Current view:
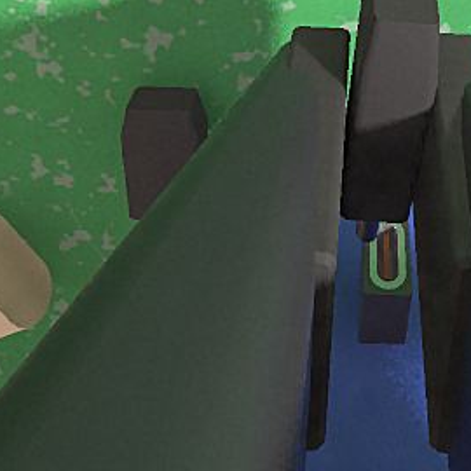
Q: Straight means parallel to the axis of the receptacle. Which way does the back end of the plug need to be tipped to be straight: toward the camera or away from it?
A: The back end needs to be tipped away from the camera.
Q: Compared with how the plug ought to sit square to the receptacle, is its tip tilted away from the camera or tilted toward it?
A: Away from the camera
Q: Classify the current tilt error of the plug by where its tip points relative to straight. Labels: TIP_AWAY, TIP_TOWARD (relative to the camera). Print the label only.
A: TIP_AWAY
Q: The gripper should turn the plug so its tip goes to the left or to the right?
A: So the tip goes to the right.
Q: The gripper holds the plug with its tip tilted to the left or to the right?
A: The tip is tilted to the left.
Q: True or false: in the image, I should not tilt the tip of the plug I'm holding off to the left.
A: True
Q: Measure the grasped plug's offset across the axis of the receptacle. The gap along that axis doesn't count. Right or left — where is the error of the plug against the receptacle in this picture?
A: Left
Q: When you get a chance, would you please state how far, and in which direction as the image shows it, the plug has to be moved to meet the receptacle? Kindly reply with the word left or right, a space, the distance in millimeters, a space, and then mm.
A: right 3.1 mm
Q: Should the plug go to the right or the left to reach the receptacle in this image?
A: The right
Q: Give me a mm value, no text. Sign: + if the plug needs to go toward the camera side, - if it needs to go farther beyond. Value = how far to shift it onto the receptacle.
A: -6.8
